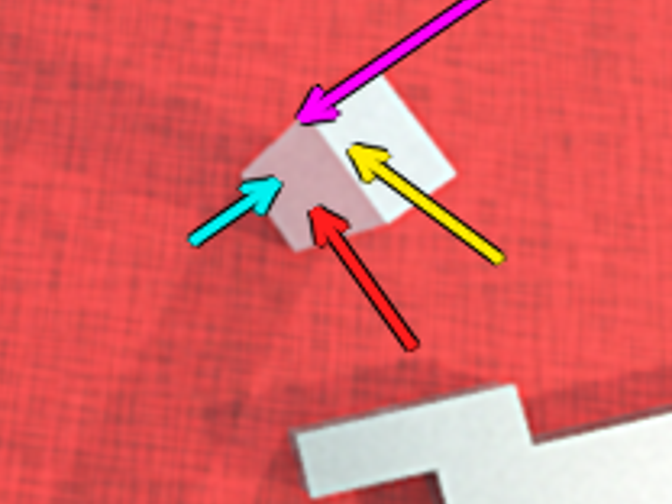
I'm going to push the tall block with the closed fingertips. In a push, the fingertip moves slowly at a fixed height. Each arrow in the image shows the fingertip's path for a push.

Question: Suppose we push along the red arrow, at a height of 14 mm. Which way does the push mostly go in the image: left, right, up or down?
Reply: up

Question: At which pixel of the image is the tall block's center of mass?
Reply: (327, 174)

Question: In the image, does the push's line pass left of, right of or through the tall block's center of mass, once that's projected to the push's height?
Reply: Through it

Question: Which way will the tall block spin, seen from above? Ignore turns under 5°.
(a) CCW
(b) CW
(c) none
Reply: c
